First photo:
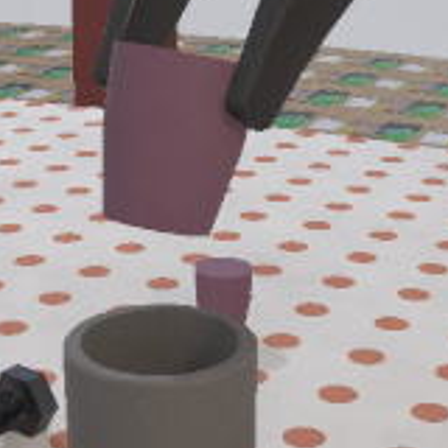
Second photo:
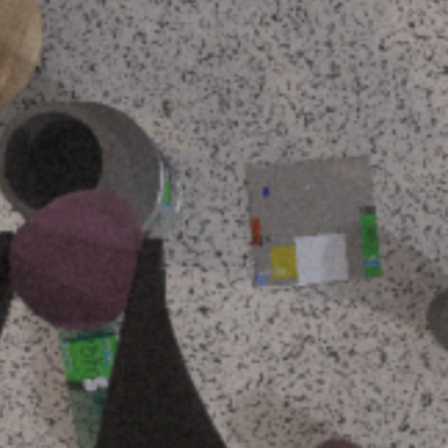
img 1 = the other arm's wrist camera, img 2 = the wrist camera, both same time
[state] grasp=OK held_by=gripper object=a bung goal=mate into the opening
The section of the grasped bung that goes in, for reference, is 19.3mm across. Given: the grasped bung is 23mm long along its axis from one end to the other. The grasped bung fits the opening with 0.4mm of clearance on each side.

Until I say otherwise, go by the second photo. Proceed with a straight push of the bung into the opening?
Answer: No. Tilt the bung's back end 16.6° up in the image, pivoting on its leading end. Move the bung 11.6 mm left and 12.9 mm up in the image. Then push it straight in.
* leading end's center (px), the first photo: (155, 224)
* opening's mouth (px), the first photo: (160, 340)
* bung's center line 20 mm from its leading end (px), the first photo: (183, 80)
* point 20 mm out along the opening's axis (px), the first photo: (158, 187)
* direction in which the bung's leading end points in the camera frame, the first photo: [-0.19, 0.97, 0.17]
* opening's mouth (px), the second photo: (52, 162)
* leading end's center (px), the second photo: (100, 228)
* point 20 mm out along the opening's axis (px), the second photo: (25, 149)
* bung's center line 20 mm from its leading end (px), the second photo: (77, 262)
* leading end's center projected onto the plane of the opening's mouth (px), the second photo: (109, 229)
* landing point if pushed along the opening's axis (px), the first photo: (156, 288)

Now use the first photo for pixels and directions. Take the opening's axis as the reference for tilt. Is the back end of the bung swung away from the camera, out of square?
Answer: Yes
